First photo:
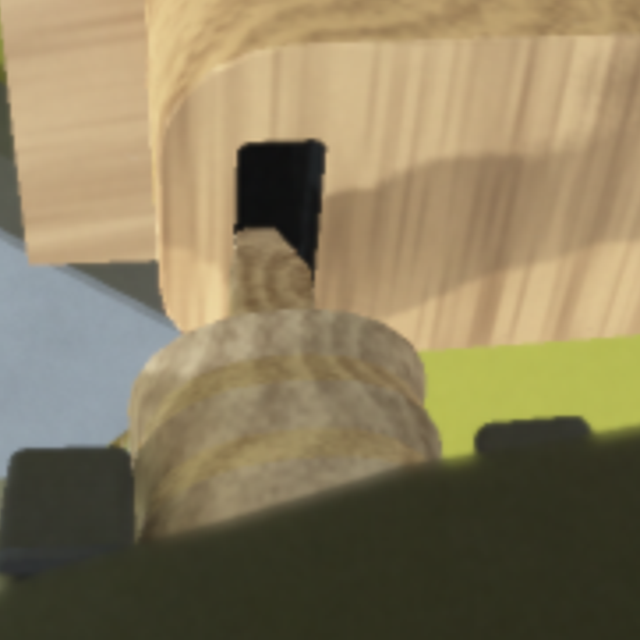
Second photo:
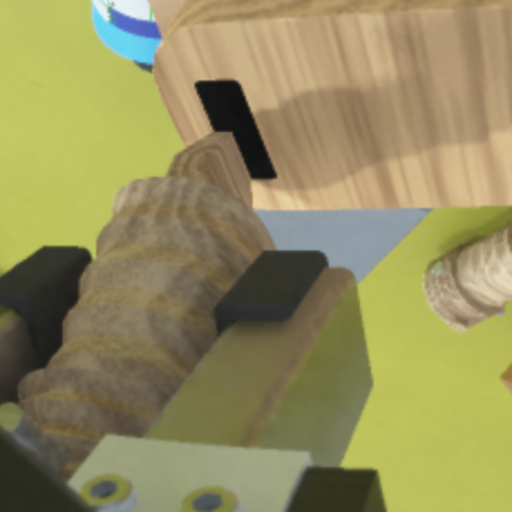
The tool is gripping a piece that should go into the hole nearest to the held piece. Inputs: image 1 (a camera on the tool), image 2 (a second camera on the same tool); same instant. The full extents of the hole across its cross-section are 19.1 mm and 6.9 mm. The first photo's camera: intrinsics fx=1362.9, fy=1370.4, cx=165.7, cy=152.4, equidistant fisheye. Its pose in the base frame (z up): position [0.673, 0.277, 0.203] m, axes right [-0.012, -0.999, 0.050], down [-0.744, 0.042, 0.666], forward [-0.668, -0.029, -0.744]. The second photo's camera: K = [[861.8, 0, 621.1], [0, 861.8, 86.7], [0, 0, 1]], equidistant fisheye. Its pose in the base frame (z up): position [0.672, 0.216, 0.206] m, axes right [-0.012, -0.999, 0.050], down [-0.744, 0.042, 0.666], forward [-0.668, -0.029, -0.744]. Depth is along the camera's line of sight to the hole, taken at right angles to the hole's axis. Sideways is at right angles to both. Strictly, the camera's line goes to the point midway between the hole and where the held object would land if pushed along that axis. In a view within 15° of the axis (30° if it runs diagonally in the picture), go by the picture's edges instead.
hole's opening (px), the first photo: [276, 230]
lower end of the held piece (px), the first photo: [254, 272]
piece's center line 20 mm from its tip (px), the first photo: [281, 471]
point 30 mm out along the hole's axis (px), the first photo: [323, 551]
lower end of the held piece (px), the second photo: [231, 157]
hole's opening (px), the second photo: [236, 132]
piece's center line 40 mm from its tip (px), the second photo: [150, 410]
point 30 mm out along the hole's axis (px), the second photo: [175, 316]
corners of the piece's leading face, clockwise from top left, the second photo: [210, 132], [231, 131], [252, 181], [232, 182]
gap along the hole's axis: 1.1 mm
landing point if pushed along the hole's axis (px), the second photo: [233, 151]
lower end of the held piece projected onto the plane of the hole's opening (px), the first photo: [253, 263]

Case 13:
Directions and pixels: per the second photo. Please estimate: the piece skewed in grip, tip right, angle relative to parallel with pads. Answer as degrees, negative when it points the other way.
0

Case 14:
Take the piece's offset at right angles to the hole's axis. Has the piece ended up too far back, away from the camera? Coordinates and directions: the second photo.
Yes

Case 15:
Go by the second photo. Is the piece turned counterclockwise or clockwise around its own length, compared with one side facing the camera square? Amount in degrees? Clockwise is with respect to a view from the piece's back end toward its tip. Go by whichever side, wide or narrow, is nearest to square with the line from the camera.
counterclockwise, 33 deg

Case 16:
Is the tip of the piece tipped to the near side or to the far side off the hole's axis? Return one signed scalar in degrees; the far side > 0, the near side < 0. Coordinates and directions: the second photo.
1

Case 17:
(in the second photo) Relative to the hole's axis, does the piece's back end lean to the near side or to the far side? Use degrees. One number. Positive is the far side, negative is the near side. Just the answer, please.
-1

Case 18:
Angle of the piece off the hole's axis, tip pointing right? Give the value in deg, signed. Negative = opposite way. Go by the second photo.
1

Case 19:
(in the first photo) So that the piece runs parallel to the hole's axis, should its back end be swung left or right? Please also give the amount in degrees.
0 deg
